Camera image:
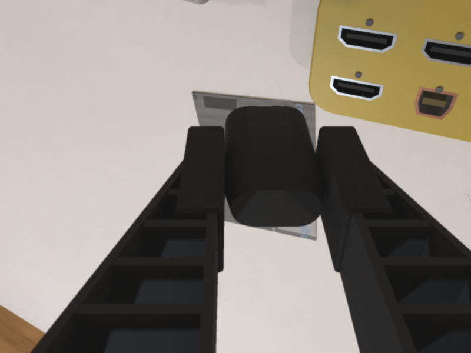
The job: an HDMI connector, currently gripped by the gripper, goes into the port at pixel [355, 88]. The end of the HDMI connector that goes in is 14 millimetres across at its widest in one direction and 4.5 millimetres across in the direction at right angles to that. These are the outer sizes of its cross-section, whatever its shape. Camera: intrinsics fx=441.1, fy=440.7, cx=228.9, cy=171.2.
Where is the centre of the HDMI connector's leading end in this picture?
(263, 107)
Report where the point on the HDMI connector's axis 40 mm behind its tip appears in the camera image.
(276, 204)
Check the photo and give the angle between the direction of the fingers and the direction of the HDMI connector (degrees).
0.0°
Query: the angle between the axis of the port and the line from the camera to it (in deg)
34.1°
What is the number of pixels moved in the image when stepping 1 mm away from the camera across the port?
2.8
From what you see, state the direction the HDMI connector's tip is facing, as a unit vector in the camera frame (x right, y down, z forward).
[0.00, -0.59, 0.81]
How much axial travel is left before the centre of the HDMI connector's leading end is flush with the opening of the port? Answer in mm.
30 mm
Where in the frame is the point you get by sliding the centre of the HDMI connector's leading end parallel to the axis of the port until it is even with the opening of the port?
(294, 51)
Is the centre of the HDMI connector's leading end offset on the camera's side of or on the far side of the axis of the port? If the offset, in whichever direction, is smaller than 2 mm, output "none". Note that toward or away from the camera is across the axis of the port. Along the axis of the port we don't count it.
Camera's side
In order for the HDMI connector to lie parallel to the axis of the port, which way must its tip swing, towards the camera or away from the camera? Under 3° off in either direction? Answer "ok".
Towards
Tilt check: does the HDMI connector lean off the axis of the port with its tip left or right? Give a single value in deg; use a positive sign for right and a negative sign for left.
-18.6
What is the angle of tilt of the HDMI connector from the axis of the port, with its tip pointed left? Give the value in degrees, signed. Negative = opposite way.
18.6
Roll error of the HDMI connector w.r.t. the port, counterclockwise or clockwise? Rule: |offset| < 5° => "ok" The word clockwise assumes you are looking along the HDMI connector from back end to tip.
ok
